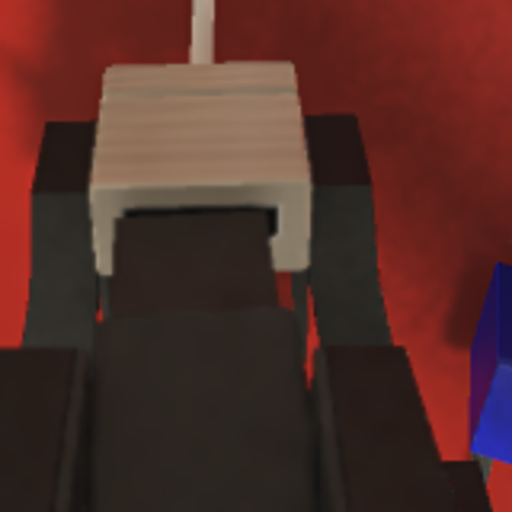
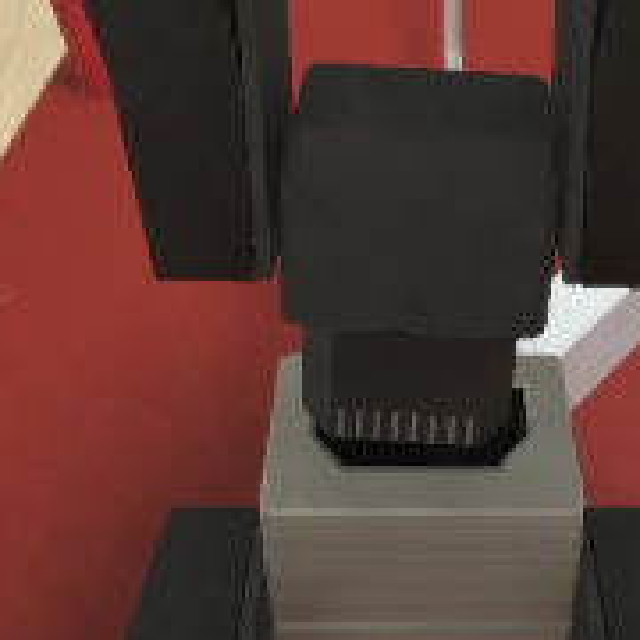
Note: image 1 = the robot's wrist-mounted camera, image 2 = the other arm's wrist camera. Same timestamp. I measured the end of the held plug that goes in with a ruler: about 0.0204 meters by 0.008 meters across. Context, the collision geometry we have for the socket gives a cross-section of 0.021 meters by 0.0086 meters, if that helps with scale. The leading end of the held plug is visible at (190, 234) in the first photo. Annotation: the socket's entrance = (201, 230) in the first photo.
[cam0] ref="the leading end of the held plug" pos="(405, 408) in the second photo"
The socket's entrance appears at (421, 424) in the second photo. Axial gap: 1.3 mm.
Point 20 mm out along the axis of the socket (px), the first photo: (202, 380)
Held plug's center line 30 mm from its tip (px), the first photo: (203, 480)
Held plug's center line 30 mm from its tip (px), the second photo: (422, 157)
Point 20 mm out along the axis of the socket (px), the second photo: (421, 269)
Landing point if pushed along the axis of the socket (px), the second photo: (405, 417)
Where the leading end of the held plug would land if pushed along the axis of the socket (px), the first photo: (190, 226)
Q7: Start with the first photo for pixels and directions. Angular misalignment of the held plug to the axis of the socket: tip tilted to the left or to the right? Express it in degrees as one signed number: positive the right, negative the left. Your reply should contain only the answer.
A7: -3
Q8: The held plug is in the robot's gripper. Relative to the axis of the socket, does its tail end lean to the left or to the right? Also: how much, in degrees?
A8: Right, 3 deg
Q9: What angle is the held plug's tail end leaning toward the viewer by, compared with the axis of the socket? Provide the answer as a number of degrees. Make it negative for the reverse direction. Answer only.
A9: +2
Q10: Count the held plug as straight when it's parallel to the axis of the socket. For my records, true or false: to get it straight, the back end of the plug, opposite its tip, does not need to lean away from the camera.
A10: False
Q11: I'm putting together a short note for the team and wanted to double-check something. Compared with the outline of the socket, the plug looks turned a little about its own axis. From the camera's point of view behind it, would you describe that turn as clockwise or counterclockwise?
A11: Clockwise
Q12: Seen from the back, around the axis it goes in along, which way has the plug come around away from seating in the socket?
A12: Clockwise
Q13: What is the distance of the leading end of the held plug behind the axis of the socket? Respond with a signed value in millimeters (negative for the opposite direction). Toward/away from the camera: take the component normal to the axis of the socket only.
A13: -1
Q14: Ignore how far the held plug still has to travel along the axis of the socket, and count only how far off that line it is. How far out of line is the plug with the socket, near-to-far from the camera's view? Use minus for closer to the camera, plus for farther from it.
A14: -1 mm
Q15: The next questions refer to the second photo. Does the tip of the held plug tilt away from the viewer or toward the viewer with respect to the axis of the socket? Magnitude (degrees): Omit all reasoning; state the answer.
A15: Toward, 2 deg
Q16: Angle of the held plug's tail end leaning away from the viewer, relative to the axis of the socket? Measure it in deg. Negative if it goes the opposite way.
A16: +2
